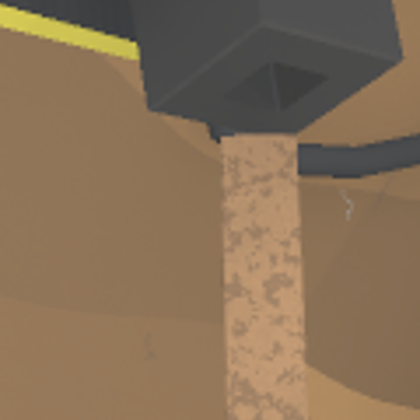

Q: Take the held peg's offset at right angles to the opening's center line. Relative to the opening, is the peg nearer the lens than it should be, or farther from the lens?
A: Farther
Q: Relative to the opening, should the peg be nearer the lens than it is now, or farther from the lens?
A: Nearer
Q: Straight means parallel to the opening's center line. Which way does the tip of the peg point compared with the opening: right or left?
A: Right
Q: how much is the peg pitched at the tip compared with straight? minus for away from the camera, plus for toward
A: -10°
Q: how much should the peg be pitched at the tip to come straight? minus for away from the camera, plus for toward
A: +10°
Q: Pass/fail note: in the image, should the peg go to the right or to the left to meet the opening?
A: To the right
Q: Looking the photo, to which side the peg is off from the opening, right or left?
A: Left
